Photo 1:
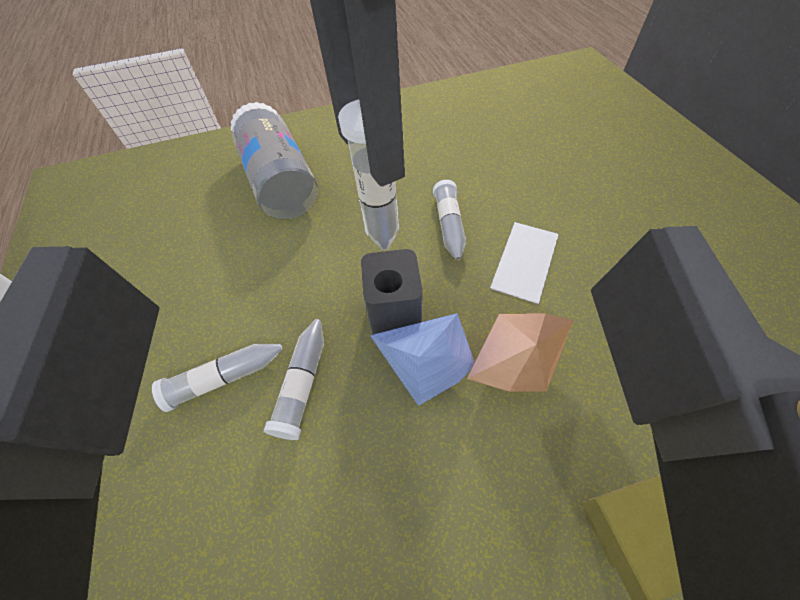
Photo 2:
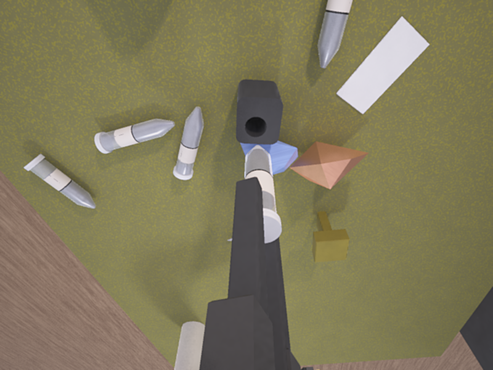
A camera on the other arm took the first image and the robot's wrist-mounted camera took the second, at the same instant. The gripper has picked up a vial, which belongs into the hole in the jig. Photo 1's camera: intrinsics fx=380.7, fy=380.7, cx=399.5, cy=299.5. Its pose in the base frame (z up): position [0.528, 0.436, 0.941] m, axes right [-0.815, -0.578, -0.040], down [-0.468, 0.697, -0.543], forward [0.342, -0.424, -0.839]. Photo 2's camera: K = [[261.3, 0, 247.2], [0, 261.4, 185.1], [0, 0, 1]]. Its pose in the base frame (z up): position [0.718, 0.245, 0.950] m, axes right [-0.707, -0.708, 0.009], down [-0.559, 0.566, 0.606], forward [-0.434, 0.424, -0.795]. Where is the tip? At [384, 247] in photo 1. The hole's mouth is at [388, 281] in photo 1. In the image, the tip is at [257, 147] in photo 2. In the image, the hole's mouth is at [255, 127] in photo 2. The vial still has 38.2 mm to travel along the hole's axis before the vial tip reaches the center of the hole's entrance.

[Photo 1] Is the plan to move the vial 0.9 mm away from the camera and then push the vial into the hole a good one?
Yes. It's already straight, so go ahead.
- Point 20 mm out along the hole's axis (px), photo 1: [386, 264]
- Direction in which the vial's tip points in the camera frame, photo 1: [0.06, 0.52, 0.86]
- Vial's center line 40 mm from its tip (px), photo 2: [258, 176]
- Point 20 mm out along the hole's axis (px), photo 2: [256, 136]
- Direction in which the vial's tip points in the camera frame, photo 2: [0.01, -0.63, 0.78]
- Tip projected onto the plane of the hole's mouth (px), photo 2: [256, 128]
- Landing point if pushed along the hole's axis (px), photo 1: [388, 282]
